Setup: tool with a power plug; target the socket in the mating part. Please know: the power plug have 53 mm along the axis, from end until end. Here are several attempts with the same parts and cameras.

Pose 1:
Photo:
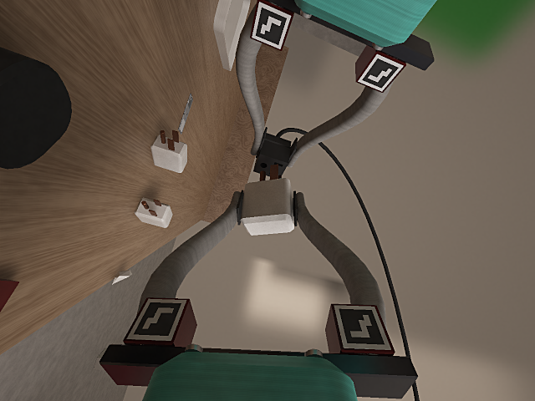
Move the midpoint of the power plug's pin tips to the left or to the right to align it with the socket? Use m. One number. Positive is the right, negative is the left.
-0.0004

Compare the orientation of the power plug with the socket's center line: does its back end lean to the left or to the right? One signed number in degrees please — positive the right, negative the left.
6

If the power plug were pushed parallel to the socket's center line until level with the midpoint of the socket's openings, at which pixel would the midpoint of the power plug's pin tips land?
[270, 166]

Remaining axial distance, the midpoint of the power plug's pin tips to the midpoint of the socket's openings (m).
0.0058 m

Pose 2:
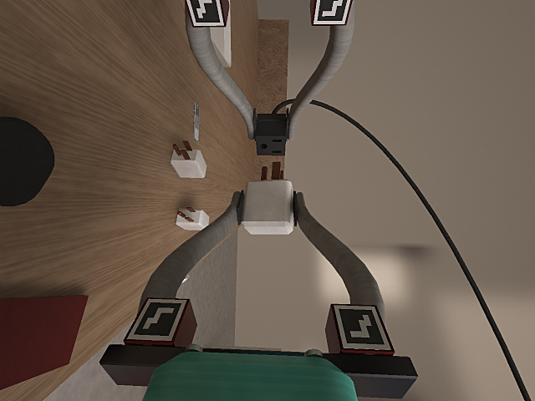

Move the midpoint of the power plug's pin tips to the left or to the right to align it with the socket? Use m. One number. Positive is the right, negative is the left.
-0.0015

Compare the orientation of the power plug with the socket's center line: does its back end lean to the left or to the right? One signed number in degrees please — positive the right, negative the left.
-2

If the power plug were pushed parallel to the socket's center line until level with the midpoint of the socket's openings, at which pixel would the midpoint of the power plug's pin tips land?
[272, 148]

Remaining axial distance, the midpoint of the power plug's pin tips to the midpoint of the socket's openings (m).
0.0198 m

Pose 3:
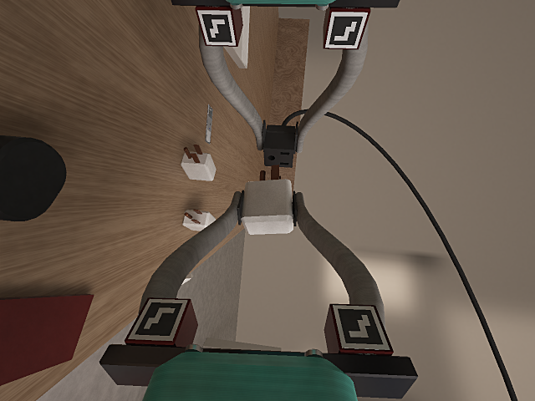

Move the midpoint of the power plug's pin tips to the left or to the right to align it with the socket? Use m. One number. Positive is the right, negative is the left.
0.0057

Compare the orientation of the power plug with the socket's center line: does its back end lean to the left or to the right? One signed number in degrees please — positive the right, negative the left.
4

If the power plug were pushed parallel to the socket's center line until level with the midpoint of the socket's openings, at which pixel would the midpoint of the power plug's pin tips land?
[271, 159]

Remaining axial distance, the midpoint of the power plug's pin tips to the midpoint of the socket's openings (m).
0.0125 m
